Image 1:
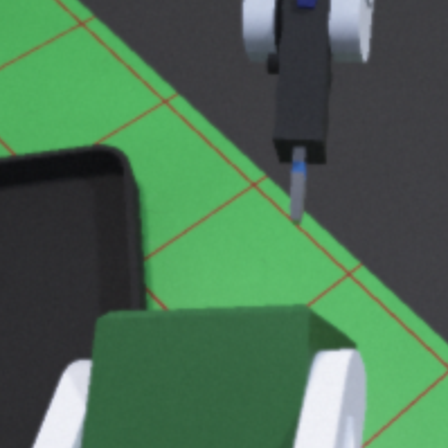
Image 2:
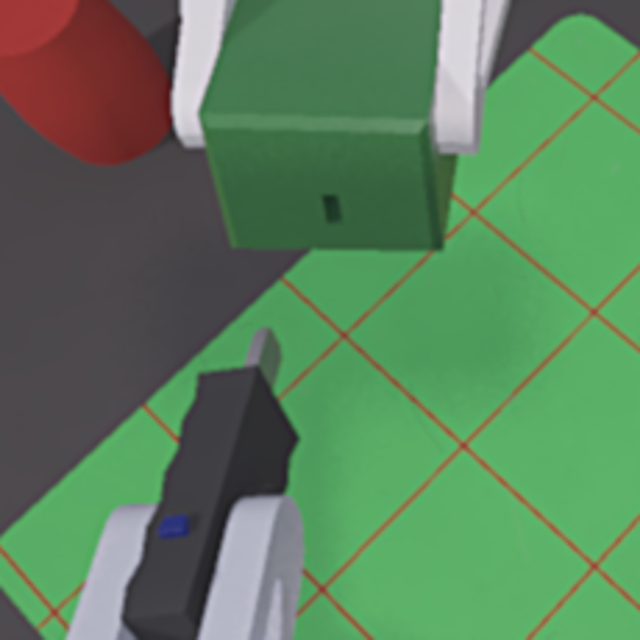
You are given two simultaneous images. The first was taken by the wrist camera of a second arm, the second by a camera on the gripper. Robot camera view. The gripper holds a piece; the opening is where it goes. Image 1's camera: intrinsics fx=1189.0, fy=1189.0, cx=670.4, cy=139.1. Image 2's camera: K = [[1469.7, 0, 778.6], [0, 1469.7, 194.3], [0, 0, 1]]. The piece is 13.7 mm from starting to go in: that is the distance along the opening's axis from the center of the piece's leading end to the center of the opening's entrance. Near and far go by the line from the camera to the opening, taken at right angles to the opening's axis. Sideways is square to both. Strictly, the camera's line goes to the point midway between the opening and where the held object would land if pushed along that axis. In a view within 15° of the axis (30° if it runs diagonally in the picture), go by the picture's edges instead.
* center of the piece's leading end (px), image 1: [295, 222]
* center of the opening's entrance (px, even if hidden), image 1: [239, 328]
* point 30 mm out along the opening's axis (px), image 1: [260, 87]
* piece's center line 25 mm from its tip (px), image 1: [308, 32]
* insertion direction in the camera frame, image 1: [0.04, 0.94, -0.34]
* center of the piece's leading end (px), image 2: [271, 336]
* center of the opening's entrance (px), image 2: [332, 210]
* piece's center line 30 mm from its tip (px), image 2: [193, 599]
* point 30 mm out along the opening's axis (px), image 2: [276, 449]
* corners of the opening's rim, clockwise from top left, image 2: [321, 195], [338, 195], [343, 224], [327, 224]
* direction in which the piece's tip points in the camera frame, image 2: [-0.04, -0.67, 0.74]
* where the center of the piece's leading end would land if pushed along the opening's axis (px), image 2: [296, 235]
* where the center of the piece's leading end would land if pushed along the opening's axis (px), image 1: [287, 333]
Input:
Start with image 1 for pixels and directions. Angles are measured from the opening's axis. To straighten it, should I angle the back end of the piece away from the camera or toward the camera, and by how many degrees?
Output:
Away from the camera, 3 degrees
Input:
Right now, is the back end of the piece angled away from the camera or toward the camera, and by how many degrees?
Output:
Toward the camera, 3 degrees
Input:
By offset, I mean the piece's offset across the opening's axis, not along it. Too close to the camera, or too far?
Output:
Too far.
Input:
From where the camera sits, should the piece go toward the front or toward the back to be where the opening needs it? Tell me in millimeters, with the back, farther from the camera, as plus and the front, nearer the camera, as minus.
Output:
-2.5 mm
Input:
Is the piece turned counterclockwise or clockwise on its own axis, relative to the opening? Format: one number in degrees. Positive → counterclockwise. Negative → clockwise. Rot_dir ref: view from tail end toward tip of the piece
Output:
13
